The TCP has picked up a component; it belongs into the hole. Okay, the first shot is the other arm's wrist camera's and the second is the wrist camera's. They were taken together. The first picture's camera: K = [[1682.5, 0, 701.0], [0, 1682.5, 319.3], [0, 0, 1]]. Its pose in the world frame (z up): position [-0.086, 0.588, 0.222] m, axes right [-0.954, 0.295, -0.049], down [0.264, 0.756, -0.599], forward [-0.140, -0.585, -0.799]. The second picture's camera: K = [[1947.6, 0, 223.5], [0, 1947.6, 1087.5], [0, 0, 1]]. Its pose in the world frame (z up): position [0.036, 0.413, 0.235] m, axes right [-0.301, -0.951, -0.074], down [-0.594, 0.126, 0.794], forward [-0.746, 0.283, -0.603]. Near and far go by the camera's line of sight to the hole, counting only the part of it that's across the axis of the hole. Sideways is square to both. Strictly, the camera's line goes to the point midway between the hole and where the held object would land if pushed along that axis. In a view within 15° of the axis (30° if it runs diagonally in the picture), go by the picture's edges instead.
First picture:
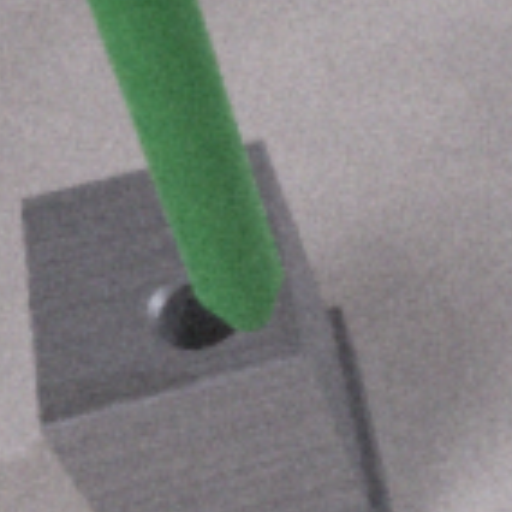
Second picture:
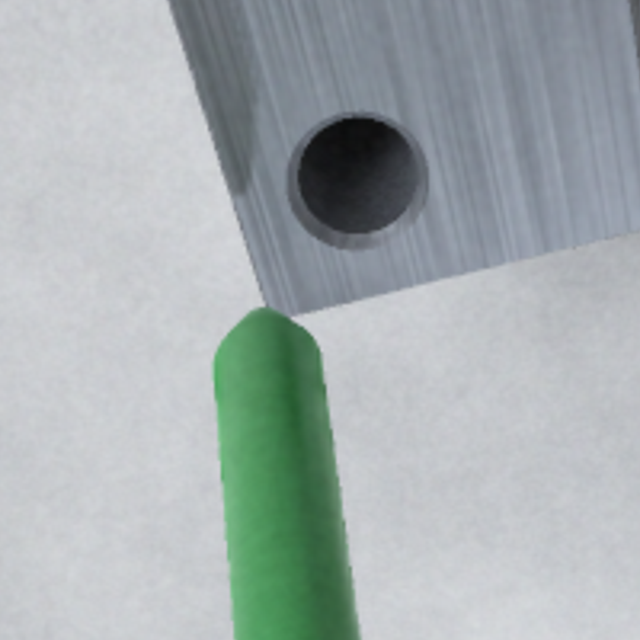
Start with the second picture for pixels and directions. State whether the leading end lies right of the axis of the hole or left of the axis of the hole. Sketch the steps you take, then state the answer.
Leading end at (263, 330), hole at (357, 183)
Gap along the axis ≈ 8.6 mm
Pushed straight in, it lands at (268, 281)
Its miss has a component of 79.4 px left
Scale that way ≈ 10.27 px/mm
Offset = 79.4 / 10.27 = 7.7 mm
So: Left

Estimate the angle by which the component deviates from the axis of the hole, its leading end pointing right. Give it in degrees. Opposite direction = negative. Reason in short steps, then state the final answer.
Leading end at (263, 330)
30 mm back along its center line: (284, 523)
If it were straight, that would be at (242, 521)
The difference has a component of 42.4 px right
At about 11.41 px/mm, that's 42.4 / 11.41 = 3.7 mm
Its tail end leans asin(3.7 / 30) = 7° that way, so its leading end points left
So: -7

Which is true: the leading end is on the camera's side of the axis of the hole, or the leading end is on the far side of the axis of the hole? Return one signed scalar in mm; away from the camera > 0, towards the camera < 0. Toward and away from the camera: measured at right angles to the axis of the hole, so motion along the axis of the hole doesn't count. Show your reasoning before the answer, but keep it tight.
The second picture: leading end at (263, 330), hole at (357, 183)
The first picture: leading end at (251, 317), hole at (199, 308)
Let g be the gap along the axis, d the offset away from the second picture's camera, and s the offset to the right in the second picture
s ≈ -7.7 mm
In the second picture it looks 13.3 mm out along the axis: 0.47 g + 0.88 d + 0.04 s = 13.3
In the first picture it looks -3.4 mm out along the axis: 0.66 g - 0.4 d + 0.63 s = -3.4
Solving: g = 8.7 mm, d = 10.8 mm
So: 10.8
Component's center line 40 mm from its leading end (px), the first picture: (159, 48)
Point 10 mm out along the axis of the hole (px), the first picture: (176, 259)
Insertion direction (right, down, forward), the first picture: [0.05, 0.60, 0.80]
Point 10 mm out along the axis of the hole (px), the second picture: (353, 238)
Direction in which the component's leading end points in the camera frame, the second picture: [-0.05, -0.80, 0.60]
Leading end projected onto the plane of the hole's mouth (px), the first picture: (269, 358)

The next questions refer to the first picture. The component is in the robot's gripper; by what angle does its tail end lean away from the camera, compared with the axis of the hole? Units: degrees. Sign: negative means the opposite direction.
6

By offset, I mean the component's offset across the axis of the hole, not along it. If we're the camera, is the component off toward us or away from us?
toward us

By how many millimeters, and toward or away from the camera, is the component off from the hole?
12.2 mm toward the camera.
